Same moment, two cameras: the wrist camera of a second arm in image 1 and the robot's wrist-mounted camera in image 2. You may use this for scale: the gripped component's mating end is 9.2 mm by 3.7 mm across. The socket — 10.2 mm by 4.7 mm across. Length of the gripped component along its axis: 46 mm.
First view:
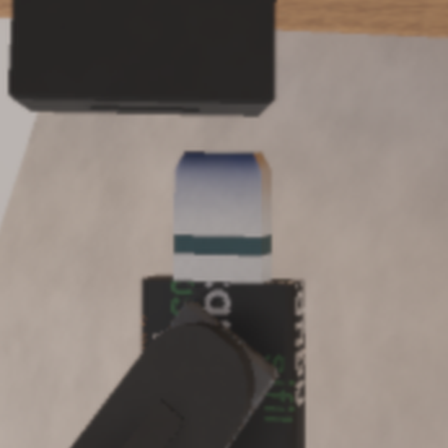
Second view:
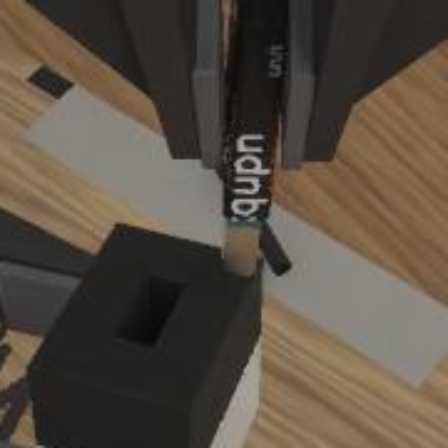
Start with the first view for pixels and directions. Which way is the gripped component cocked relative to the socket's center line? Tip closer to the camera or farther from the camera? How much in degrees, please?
3 deg closer

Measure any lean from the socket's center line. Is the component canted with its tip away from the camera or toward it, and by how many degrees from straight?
Tip toward the camera, 3°

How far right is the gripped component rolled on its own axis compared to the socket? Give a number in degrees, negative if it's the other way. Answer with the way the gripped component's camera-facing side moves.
-20

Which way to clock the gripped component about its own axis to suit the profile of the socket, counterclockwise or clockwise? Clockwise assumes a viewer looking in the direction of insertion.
Clockwise

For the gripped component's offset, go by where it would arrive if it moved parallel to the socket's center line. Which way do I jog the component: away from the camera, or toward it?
toward

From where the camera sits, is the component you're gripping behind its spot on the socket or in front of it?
Behind

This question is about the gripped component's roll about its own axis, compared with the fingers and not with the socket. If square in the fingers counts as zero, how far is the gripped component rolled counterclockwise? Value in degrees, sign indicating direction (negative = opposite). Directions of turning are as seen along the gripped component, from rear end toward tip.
2
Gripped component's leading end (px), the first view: [223, 151]
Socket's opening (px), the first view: [143, 108]
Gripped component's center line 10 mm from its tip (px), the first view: [222, 252]
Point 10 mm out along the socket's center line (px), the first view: [140, 214]
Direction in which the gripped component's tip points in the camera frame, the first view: [0.00, -0.99, 0.16]
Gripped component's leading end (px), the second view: [237, 252]
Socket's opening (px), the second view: [150, 307]
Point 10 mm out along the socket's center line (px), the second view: [147, 243]
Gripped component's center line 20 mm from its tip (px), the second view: [249, 116]
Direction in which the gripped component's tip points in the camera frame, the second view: [-0.11, 0.78, 0.62]
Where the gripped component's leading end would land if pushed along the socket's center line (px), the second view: [237, 275]
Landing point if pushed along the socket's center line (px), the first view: [223, 115]
